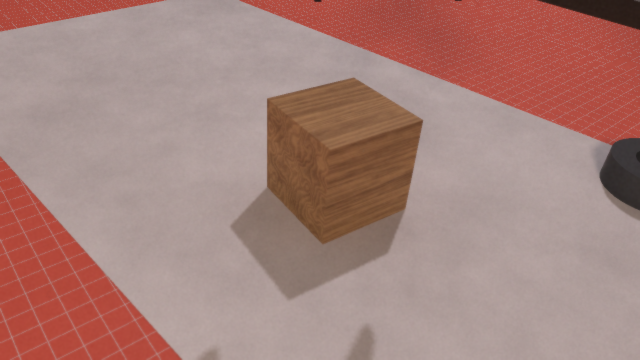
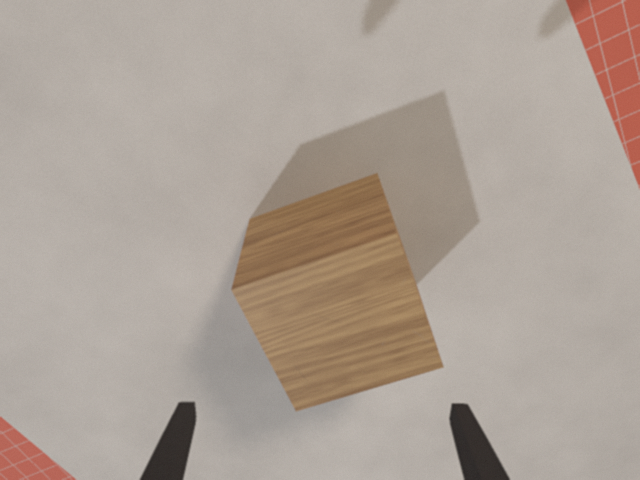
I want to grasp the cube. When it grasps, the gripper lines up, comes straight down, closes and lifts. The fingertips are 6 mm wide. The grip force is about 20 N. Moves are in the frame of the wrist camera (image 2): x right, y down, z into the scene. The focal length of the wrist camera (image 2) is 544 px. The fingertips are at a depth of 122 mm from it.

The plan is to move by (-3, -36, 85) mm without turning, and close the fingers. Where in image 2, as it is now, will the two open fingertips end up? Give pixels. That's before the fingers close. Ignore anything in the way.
(239, 243) and (389, 244)

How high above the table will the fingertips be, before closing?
25 mm

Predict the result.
A finger hits the cube on the way in.
